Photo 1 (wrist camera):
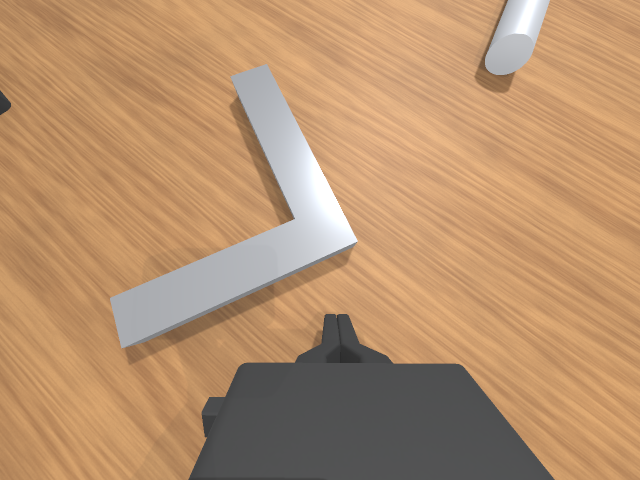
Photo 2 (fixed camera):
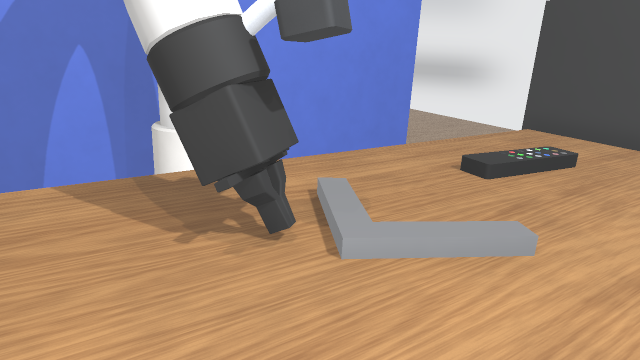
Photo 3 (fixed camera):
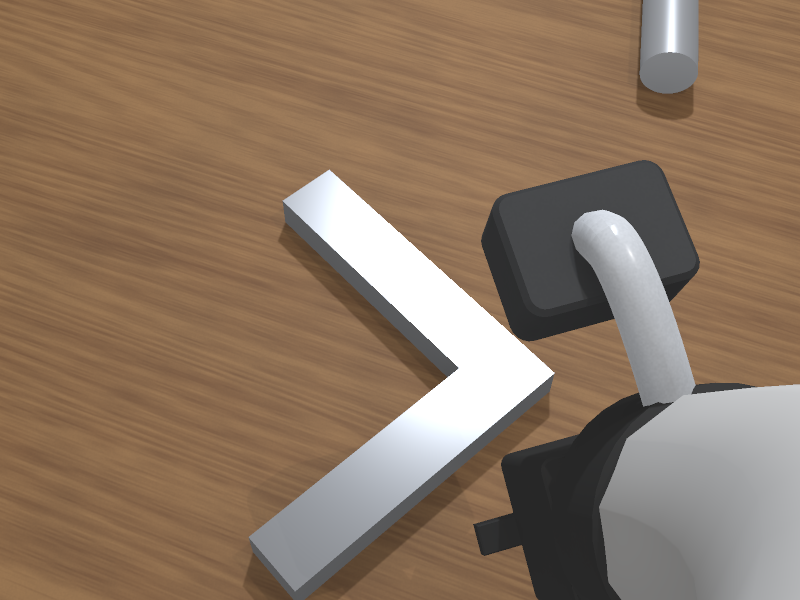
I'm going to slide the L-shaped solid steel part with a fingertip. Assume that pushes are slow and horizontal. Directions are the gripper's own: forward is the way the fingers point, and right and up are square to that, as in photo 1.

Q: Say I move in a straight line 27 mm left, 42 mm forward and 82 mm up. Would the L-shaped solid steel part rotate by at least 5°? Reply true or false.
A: true

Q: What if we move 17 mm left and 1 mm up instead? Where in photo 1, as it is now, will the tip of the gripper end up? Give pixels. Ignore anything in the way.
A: (303, 327)

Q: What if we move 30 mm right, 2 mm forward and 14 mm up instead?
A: (395, 302)
